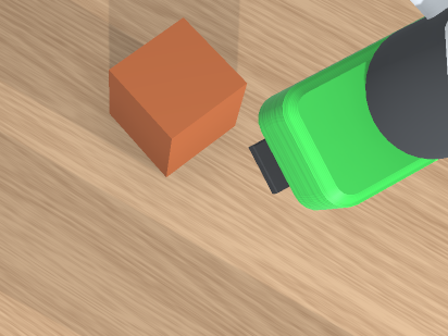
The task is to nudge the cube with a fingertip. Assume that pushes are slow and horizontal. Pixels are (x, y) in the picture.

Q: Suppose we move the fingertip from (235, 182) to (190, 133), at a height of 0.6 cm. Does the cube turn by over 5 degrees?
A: No
